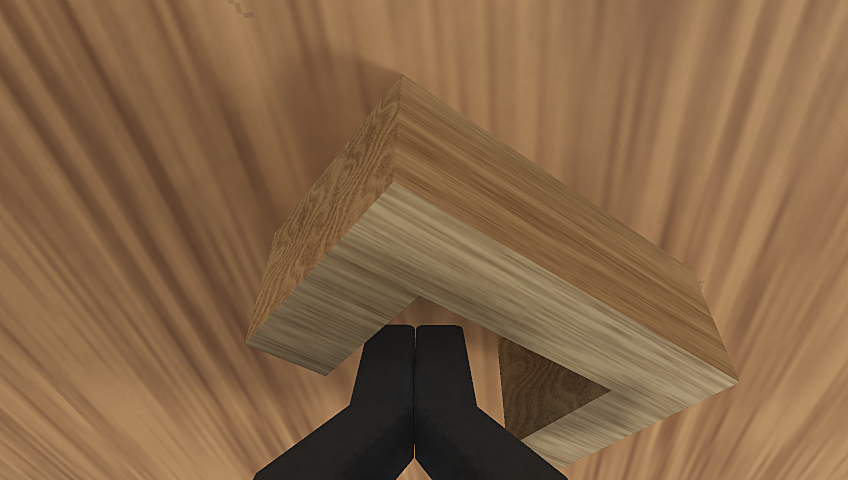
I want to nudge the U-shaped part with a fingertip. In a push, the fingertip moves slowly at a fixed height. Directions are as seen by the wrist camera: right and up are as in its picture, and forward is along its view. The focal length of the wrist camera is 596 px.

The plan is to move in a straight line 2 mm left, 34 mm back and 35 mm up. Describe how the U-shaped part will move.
It slides, and turns clockwise by about 45° (seen from above).

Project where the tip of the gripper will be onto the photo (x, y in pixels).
[398, 174]

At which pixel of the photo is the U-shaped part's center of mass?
[510, 290]

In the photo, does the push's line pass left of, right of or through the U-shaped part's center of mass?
Left of it
